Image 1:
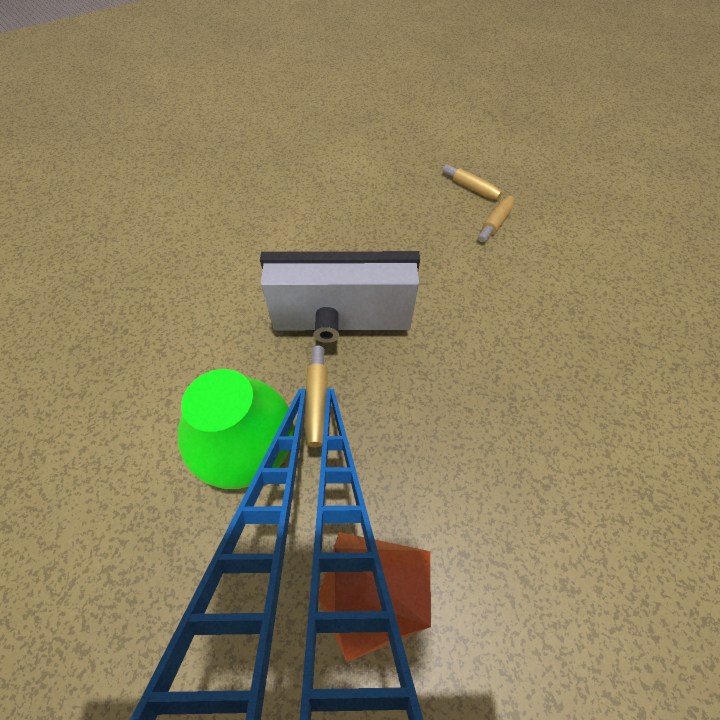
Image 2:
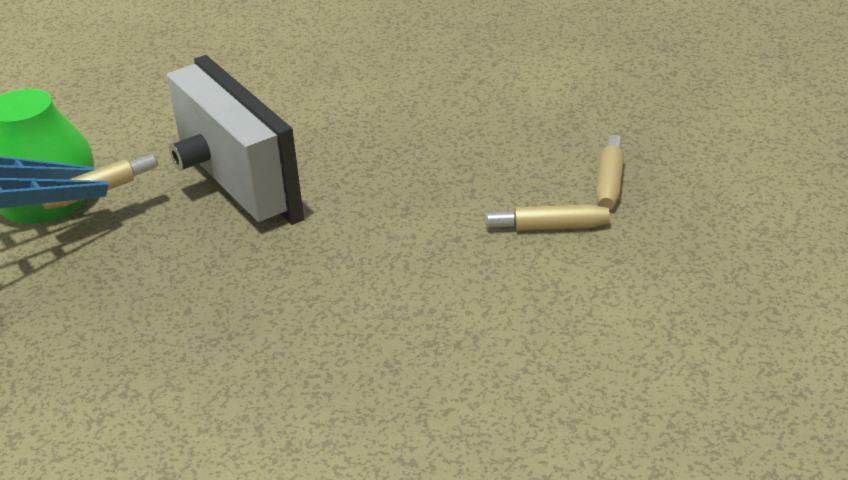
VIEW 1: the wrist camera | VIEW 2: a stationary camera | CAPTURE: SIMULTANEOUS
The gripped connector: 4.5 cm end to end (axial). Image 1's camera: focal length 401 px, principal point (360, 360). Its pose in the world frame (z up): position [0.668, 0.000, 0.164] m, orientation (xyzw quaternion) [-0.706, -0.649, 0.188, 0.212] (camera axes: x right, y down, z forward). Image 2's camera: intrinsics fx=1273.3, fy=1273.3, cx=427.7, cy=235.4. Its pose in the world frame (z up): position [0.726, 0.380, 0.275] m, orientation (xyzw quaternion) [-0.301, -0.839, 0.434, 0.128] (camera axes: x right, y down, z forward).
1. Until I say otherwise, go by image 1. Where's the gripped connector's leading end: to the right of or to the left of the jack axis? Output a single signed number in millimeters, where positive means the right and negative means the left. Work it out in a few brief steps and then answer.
Leading end at (318, 347), jack at (326, 335)
Gap along the axis ≈ 6.7 mm
Pushed straight in, it lands at (318, 335)
Its miss has a component of 7.6 px to the left
Scale that way ≈ 2.24 px/mm
Offset = 7.6 / 2.24 = 3.4 mm
=> -3.4
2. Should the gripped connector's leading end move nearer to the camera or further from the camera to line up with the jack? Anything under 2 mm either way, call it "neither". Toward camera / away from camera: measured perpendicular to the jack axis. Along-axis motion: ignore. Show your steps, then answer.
Image 1: leading end at (318, 347), jack at (326, 335)
Image 2: leading end at (155, 160), jack at (175, 157)
Let g be the gap along the axis, d the offset away from image 1's camera, and s the offset to the right in image 1
s ≈ -3.4 mm
In image 1 it looks 5.8 mm out along the axis: 0.81 g + 0.59 d + 0.01 s = 5.8
In image 2 it looks -1.6 mm across the axis (down is positive): 0.78 d + 0.62 s = -1.6
Solving: g = 6.7 mm, d = 0.7 mm
=> neither
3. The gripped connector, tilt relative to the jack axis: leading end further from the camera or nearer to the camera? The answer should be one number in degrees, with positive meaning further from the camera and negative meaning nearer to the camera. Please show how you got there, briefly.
If it were straight, the gripped connector would be seen about 56° from end-on
It's seen about 55° from end-on
Its back end leans 56 - 55 = 1° nearer to the camera, so its leading end points further from the camera
=> +1
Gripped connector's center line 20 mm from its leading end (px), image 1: (316, 387)
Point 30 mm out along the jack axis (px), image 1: (323, 394)
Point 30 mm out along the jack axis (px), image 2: (101, 184)
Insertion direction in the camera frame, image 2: [0.83, -0.36, 0.43]
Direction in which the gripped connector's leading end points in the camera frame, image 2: [0.82, -0.36, 0.44]
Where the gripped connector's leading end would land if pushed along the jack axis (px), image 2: (172, 154)
